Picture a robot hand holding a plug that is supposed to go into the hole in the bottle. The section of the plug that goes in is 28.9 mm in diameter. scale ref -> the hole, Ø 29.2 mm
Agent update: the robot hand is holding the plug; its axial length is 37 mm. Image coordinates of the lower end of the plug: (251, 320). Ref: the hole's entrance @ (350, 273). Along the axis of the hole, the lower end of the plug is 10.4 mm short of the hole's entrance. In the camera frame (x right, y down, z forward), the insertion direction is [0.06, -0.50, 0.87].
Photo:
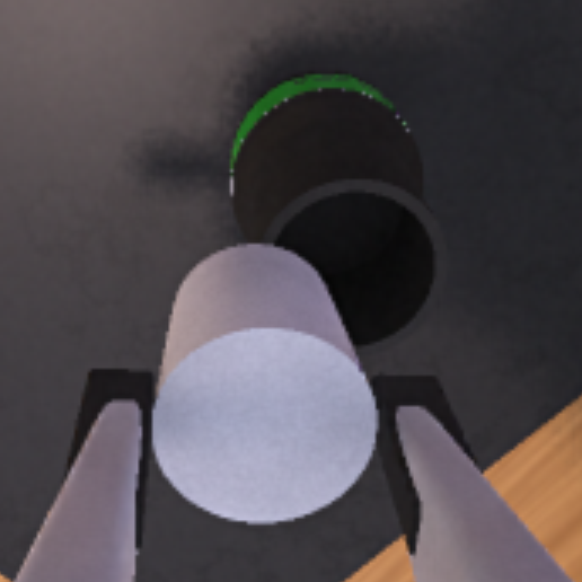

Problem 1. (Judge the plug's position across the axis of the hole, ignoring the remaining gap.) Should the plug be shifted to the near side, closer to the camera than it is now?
Yes
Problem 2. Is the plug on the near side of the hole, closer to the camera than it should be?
No
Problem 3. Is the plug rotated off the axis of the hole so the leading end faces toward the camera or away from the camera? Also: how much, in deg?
0°
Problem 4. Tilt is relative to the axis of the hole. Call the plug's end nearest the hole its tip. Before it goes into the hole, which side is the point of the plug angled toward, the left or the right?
It's angled toward the left.
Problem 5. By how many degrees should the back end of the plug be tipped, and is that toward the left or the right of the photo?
2°, toward the left.
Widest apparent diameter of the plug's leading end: 160 px
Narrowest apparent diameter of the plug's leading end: 145 px
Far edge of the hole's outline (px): (359, 346)
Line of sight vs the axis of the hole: 23°
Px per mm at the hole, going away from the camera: 5.3
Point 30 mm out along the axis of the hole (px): (371, 348)
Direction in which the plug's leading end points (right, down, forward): [0.03, -0.49, 0.87]
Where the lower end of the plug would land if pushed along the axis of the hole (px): (250, 296)
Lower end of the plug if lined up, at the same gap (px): (357, 296)
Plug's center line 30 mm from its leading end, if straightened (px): (255, 407)
